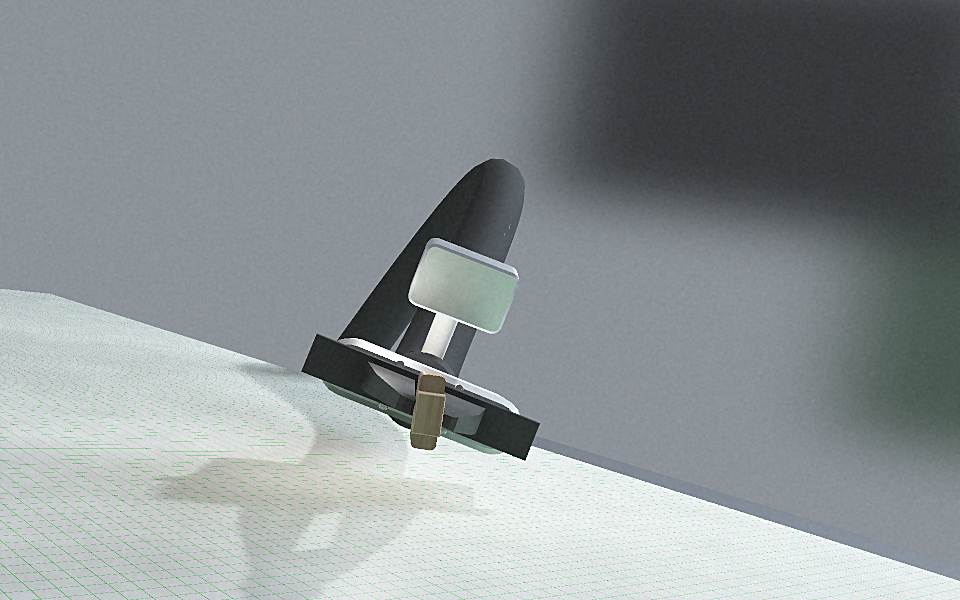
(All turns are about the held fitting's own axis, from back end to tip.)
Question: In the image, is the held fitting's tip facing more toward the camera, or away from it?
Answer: Toward
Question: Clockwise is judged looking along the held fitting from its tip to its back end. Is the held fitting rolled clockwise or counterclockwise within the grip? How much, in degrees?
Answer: Counterclockwise, 13°
